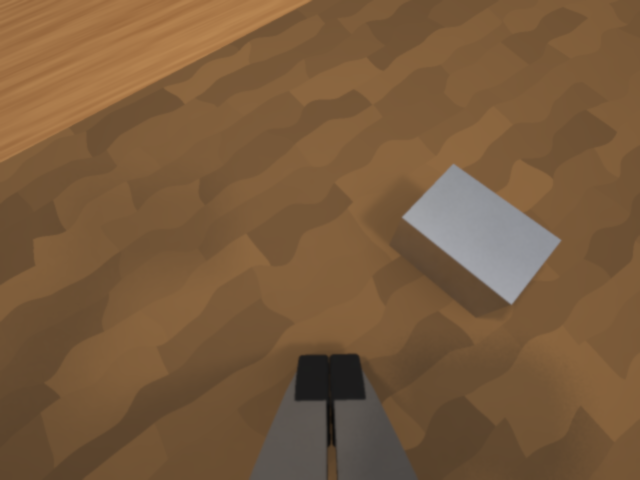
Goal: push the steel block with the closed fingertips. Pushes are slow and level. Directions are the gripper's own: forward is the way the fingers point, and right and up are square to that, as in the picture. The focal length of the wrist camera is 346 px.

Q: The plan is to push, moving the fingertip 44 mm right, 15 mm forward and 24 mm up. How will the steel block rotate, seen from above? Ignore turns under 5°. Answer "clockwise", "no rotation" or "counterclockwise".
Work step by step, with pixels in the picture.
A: The push goes from (329, 373) to (460, 278).
In the picture, it goes mostly right.
The center of mass is at (464, 243). Projected to the push's height, it's at (458, 248).
The push's line passes below the center of mass.
Pushing right, below the center of mass, turns it counterclockwise.
Answer: counterclockwise
